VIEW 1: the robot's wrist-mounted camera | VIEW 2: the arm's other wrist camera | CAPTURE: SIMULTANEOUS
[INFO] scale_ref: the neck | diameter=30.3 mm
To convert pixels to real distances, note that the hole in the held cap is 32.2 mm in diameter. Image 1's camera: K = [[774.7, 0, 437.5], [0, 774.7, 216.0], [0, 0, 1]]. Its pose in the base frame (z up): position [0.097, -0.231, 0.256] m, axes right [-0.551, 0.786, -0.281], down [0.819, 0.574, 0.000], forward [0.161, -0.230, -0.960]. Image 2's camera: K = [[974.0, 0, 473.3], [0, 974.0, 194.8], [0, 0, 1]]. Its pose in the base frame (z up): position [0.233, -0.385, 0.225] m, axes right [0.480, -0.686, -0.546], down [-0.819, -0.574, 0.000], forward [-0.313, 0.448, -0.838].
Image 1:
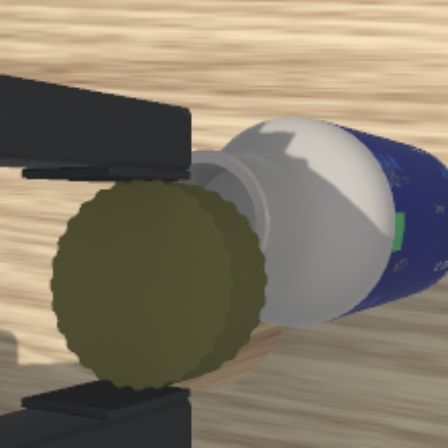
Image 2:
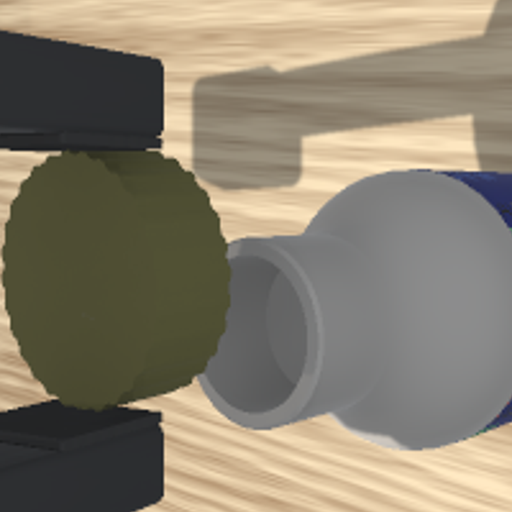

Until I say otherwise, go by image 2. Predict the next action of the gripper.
Tilt the held cap's rear end 2° up in the image, pivoting on its leading end. Shift the held cap 11.2 mm down in the image and 3.6 mm toward the camera. Then guide it straight on.
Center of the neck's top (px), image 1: (201, 223)
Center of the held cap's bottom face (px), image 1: (179, 280)
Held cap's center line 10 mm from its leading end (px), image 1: (145, 282)
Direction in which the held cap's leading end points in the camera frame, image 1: [0.26, 0.05, 0.96]
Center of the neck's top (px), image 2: (248, 333)
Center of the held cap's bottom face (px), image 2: (148, 271)
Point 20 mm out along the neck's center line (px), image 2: (142, 351)
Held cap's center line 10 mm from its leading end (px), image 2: (87, 279)
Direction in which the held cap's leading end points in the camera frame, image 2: [0.56, -0.05, 0.82]
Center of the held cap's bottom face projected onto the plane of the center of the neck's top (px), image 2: (225, 265)
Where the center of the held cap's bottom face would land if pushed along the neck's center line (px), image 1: (224, 275)
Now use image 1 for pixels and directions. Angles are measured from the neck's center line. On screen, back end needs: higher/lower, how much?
Lower, 3°
